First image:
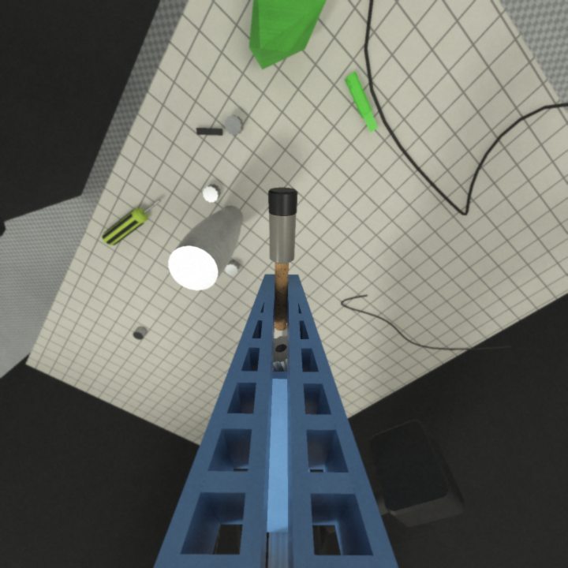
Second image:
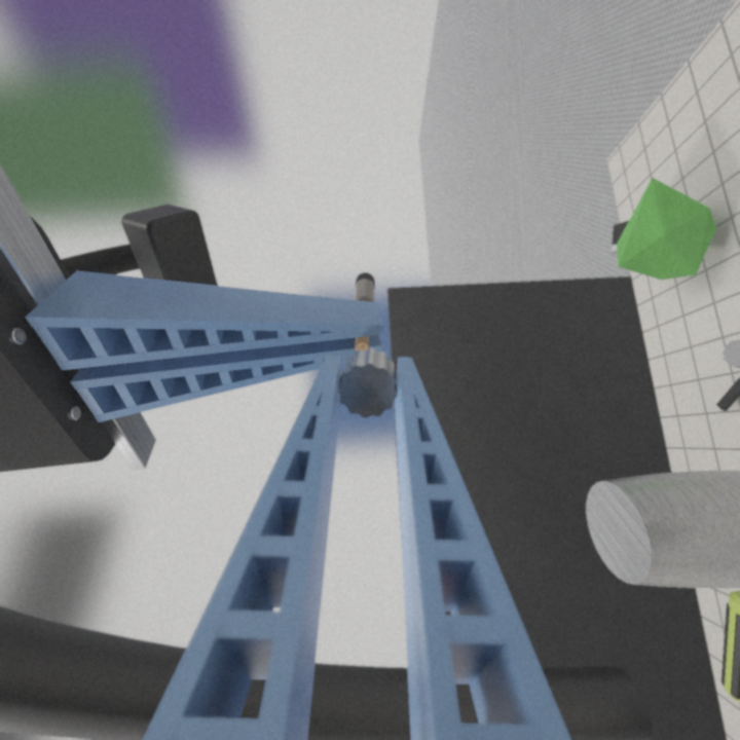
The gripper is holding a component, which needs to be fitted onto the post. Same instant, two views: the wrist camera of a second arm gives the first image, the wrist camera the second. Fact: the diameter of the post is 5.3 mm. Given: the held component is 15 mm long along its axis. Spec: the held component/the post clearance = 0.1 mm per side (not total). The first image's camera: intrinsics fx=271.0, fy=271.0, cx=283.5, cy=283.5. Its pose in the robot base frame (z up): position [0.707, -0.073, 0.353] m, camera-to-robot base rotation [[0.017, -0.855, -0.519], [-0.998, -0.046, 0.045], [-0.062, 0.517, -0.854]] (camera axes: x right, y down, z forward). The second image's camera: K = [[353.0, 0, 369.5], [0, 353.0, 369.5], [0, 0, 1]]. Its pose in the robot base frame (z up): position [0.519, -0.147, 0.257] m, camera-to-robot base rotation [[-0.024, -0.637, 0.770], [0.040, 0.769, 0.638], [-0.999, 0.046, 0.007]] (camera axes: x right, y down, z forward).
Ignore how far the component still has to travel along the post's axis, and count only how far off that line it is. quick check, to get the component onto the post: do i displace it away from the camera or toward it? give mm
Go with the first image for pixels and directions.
toward the camera, 3.2 mm

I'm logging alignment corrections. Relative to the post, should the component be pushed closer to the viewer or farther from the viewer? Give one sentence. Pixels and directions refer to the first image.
It should be pushed closer to the viewer.

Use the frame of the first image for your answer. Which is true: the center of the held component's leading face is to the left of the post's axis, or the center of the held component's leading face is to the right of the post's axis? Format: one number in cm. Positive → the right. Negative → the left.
0.03

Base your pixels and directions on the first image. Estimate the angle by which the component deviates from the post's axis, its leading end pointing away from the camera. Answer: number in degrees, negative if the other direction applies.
2

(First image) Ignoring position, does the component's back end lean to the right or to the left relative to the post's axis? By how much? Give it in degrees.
Right, 17 deg

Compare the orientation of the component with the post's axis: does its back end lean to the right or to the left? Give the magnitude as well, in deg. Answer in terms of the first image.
Right, 17 deg
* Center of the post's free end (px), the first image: (280, 326)
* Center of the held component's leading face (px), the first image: (281, 348)
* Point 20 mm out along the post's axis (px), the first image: (280, 360)
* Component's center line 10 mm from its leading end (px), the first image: (286, 363)
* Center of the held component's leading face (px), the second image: (369, 373)
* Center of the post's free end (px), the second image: (361, 348)
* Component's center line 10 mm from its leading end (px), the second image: (368, 385)
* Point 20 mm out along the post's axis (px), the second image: (359, 382)
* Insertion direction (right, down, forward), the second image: [0.01, -0.64, 0.77]
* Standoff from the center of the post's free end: 1.54 cm
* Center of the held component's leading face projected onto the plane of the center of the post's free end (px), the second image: (370, 347)
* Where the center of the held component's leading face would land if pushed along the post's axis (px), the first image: (281, 322)
